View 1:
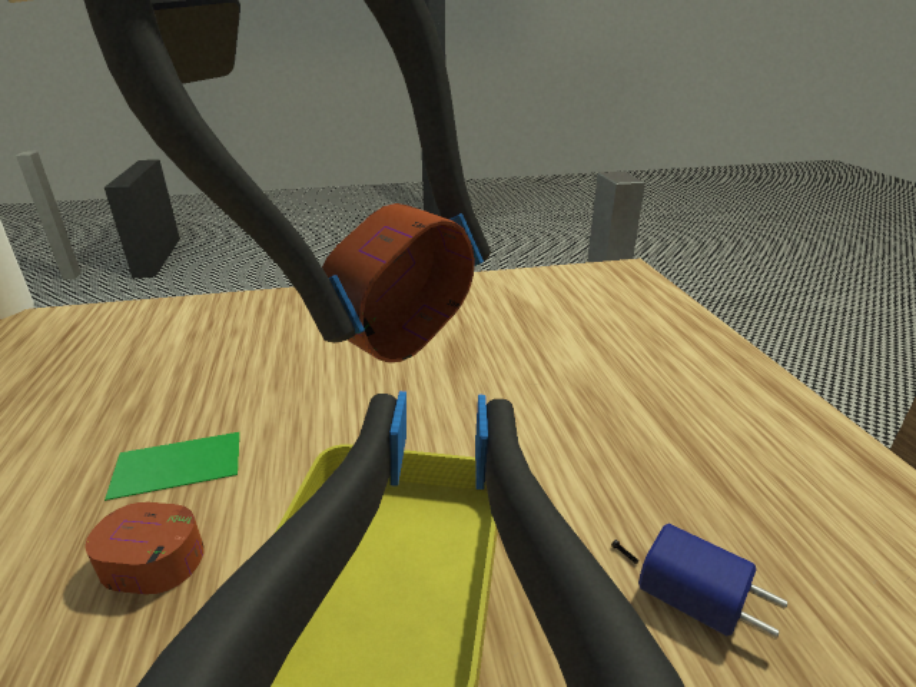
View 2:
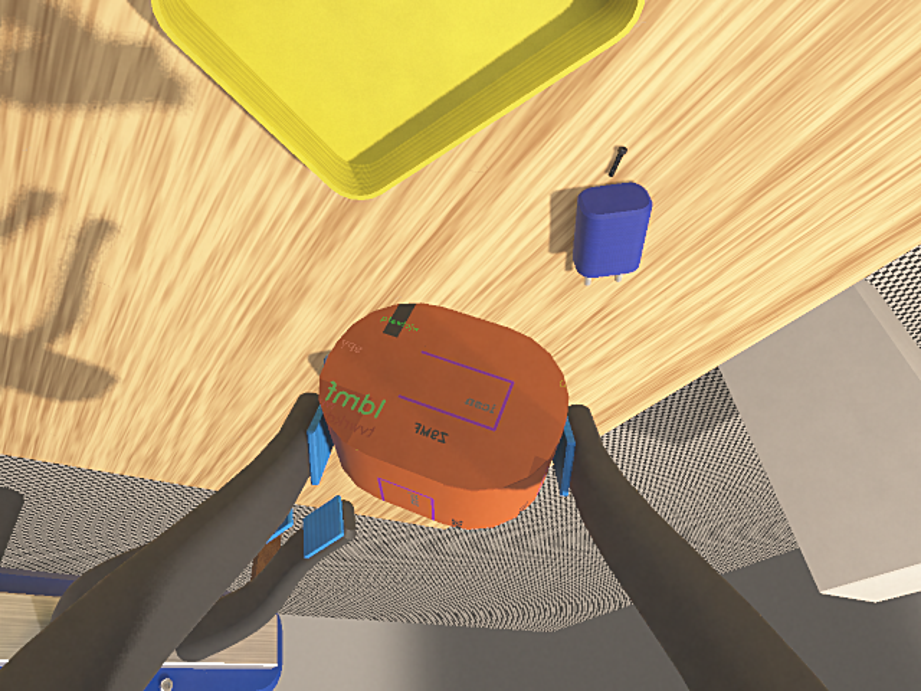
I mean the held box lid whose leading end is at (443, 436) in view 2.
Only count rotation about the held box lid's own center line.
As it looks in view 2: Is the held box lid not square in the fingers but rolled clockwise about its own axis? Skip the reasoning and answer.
yes
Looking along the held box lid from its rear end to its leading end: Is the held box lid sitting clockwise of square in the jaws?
yes
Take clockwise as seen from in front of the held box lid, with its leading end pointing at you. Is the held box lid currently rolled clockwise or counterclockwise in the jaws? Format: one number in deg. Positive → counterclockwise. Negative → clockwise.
19.1
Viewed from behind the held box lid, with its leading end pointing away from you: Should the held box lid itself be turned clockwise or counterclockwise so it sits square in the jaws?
counterclockwise
